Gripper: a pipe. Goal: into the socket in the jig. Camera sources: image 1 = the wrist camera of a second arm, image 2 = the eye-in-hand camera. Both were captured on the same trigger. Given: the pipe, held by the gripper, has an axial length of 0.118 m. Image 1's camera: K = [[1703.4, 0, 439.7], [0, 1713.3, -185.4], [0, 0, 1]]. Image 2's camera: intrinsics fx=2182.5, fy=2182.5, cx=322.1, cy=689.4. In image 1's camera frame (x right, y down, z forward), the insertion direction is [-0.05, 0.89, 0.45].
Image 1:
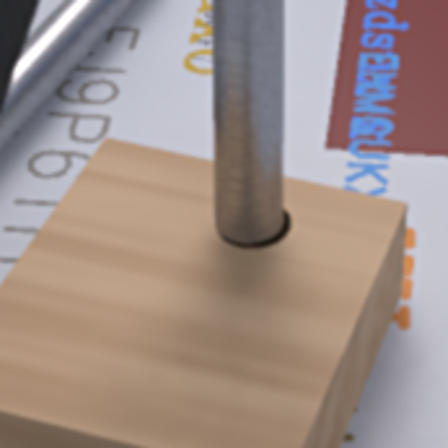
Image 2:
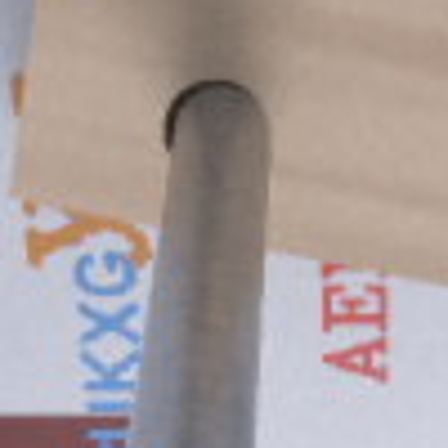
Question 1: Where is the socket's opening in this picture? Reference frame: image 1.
[253, 223]

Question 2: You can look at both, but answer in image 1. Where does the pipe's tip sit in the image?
[249, 220]

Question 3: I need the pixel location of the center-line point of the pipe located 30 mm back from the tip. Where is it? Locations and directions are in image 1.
[248, 41]

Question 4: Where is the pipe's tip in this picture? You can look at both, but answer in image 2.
[223, 134]

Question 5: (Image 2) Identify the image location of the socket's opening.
[216, 132]

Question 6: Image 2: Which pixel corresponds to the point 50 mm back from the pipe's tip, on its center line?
[200, 354]

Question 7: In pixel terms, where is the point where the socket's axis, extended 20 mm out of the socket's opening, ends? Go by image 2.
[205, 202]

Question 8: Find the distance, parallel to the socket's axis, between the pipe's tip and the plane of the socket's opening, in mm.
0 mm

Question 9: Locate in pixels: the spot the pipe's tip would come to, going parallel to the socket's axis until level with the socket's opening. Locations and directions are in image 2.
[223, 133]

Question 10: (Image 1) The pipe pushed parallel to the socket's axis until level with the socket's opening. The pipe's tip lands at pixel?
[249, 222]

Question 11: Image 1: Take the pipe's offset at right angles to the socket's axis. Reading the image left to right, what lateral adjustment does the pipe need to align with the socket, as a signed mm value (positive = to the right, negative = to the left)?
+1 mm

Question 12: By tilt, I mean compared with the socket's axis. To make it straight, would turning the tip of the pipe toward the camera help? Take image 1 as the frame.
No

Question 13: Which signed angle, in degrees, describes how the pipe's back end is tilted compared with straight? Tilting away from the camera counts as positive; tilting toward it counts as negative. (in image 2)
+2°
